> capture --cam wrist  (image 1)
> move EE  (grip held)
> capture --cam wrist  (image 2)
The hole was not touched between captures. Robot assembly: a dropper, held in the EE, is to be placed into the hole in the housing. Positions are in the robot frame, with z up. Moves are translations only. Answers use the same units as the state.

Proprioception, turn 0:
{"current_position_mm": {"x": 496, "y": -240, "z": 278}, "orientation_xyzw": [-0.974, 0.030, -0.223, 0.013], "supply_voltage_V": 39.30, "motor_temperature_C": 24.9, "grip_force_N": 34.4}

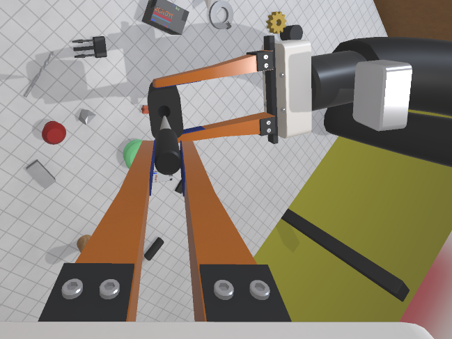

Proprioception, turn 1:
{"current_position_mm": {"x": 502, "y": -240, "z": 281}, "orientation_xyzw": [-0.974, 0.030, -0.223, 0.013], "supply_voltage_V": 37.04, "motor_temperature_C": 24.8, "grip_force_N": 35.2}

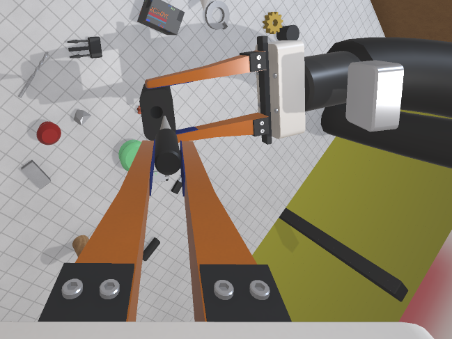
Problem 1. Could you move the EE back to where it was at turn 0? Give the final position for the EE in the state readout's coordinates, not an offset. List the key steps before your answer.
Now at {"x": 502, "y": -240, "z": 281}
Move by {"x": -6, "y": 0, "z": -3}
x: 502 - 6 = 496
y: -240 + 0 = -240
z: 281 - 3 = 278
Answer: {"x": 496, "y": -240, "z": 278}

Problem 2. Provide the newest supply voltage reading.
37.04 V
